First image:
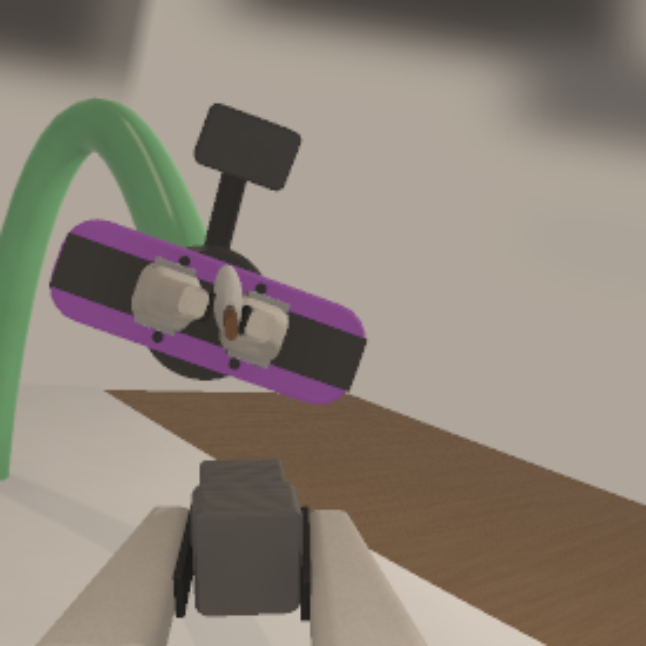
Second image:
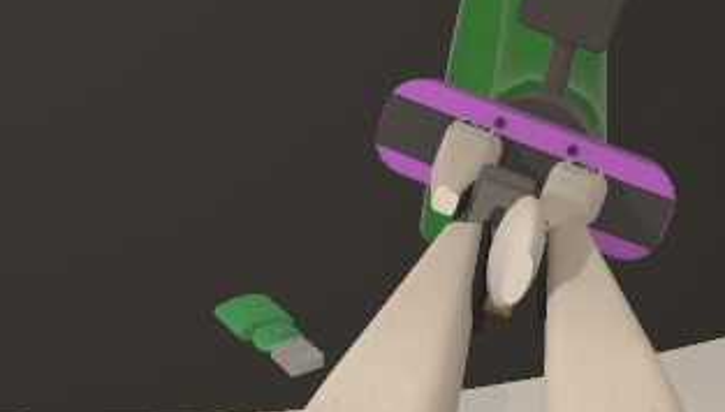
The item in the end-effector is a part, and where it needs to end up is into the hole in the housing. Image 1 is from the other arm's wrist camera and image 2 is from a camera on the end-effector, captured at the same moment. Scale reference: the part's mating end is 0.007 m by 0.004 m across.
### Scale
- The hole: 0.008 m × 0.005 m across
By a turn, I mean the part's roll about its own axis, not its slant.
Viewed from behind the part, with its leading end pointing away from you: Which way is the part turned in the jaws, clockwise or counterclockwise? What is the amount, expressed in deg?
Clockwise, 20°
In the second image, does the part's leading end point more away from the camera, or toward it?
Away
